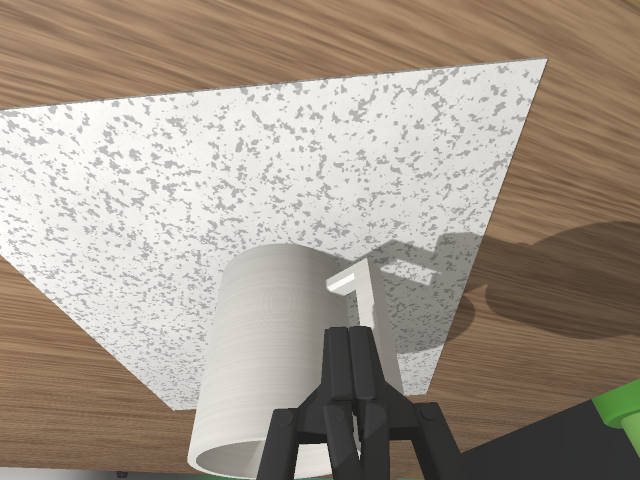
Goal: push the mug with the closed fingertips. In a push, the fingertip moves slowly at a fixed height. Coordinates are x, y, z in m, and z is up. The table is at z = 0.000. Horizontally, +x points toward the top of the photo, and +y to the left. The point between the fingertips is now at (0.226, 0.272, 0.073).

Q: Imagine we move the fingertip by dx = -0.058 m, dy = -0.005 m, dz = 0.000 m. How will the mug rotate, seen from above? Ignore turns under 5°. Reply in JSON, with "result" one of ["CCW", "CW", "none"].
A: {"result": "CW"}

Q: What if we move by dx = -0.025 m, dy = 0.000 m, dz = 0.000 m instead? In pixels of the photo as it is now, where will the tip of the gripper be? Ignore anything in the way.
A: (343, 366)

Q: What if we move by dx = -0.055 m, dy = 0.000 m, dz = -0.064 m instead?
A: (333, 284)

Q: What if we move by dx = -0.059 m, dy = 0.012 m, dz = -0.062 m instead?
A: (314, 292)

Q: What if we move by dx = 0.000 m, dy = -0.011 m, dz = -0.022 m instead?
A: (370, 288)

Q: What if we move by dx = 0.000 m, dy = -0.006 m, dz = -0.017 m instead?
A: (357, 299)

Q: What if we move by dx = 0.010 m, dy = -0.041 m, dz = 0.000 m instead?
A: (464, 320)

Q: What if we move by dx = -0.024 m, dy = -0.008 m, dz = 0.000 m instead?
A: (362, 364)

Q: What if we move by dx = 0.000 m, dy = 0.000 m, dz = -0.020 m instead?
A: (343, 292)
